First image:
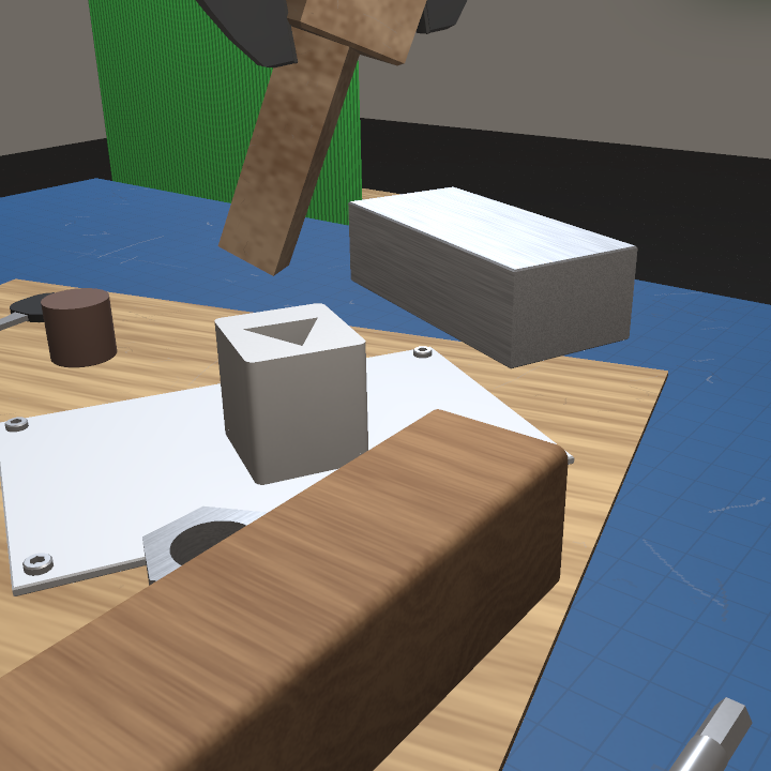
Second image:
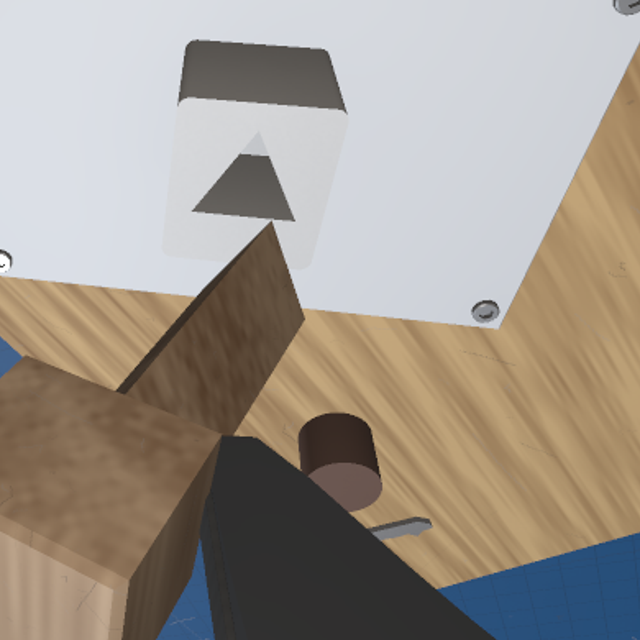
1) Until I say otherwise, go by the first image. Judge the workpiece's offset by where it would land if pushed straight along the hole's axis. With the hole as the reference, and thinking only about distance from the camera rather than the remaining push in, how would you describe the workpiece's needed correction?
Closer to the camera

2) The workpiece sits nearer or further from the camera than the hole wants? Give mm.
Further, 7.5 mm.

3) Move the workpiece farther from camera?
No

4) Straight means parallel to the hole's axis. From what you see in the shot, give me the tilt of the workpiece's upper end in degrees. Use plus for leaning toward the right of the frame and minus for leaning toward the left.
21.6°

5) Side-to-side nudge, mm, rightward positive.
5.4 mm

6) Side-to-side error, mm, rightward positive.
-5.4 mm

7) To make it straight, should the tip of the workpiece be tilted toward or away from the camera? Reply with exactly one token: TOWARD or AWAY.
AWAY
